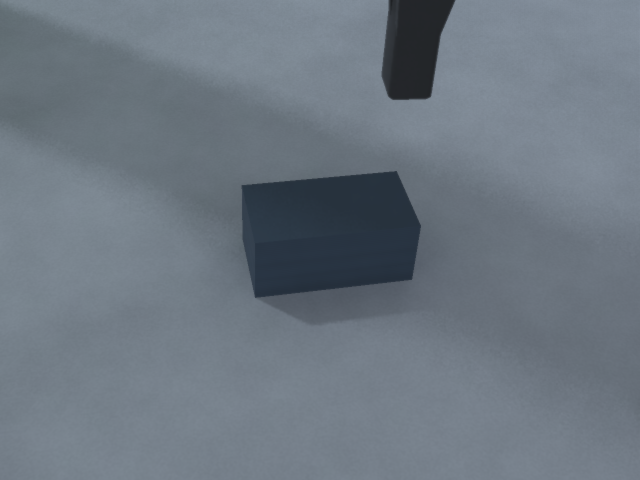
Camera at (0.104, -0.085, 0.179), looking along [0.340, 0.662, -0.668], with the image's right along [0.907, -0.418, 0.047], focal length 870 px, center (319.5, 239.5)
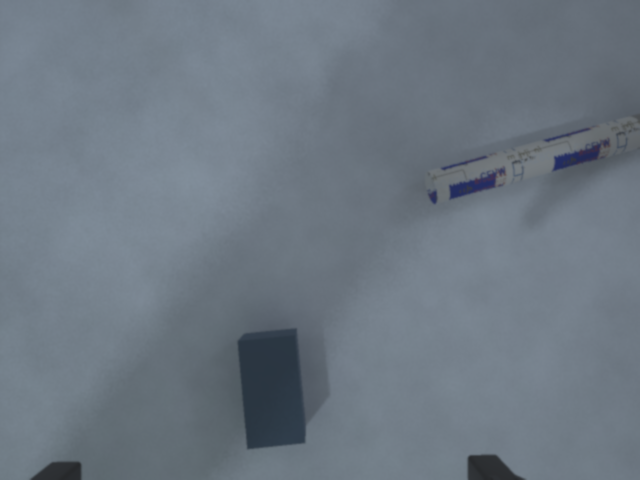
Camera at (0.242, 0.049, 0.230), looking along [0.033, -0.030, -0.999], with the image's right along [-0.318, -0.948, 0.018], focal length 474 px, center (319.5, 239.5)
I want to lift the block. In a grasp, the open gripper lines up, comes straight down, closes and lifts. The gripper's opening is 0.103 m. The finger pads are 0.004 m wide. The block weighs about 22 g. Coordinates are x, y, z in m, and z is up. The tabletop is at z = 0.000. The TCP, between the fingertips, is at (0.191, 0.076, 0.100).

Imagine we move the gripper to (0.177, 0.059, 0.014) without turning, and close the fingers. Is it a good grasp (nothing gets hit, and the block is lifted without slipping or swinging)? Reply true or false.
true

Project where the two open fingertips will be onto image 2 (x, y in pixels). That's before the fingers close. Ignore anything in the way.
(222, 403) and (450, 400)

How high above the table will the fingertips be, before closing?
0.014 m

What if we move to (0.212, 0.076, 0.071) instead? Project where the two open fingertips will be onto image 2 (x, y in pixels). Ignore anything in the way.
(104, 372) and (417, 367)
